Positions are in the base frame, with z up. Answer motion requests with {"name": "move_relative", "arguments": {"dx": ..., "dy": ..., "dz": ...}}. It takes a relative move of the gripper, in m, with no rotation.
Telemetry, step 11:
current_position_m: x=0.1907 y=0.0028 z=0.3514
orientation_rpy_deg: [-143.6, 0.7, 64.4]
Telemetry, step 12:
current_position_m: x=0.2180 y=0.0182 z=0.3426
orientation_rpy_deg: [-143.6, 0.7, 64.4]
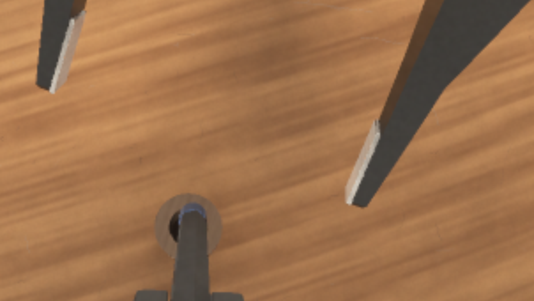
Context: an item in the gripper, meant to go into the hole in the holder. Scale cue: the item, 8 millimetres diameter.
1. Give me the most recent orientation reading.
[-143.6, 0.7, 64.4]
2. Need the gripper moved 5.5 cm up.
{"name": "move_relative", "arguments": {"dx": 0.0000, "dy": 0.0000, "dz": 0.0550}}
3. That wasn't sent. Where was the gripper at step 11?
x=0.1907 y=0.0028 z=0.3514
